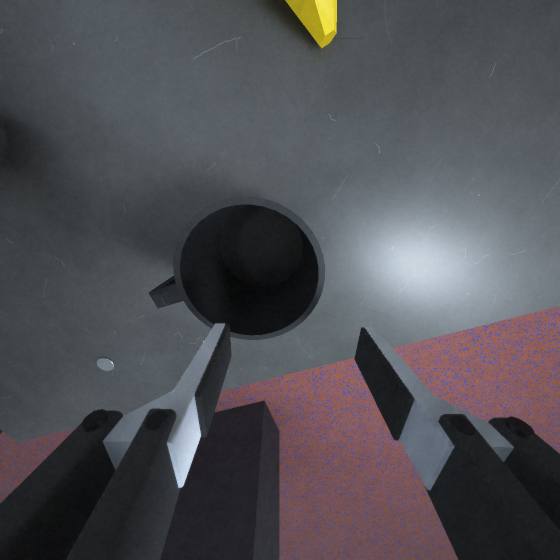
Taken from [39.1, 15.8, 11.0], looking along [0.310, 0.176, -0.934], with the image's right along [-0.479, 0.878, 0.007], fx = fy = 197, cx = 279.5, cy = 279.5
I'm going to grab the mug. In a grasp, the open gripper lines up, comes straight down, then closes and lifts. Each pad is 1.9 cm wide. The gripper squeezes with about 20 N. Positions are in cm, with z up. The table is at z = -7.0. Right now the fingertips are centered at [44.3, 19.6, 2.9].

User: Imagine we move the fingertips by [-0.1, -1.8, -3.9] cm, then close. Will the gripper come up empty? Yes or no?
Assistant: Yes

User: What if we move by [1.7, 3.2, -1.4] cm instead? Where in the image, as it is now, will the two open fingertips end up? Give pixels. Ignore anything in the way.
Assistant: [273, 365] and [374, 367]

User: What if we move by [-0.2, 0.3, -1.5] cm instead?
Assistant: [242, 323] and [352, 326]
